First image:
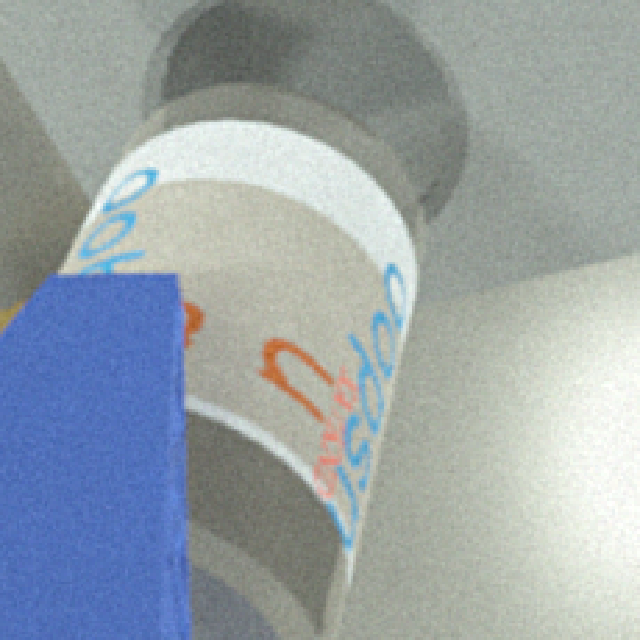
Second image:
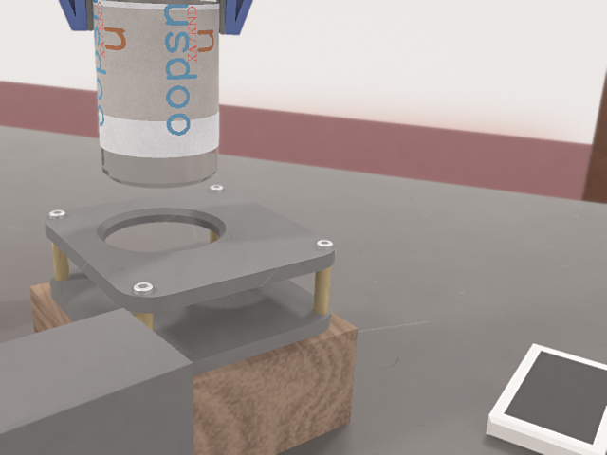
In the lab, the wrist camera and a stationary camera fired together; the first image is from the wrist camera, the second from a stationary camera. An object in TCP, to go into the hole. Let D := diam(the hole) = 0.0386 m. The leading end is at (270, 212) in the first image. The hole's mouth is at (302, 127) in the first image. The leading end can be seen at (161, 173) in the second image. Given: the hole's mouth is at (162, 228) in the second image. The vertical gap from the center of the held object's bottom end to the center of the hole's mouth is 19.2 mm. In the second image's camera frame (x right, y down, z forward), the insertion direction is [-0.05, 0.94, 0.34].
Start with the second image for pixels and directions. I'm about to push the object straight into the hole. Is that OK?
Yes. It's lined up and straight, so slide it straight in.
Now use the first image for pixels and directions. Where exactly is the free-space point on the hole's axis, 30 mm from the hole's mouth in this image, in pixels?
(250, 266)
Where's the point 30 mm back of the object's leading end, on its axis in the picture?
(209, 378)
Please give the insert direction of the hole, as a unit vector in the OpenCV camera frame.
[0.16, -0.70, 0.69]
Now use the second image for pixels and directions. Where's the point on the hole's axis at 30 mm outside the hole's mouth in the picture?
(160, 140)
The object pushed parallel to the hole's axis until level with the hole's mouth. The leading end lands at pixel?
(162, 228)
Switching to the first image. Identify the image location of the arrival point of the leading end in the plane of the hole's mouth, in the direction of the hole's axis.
(301, 127)
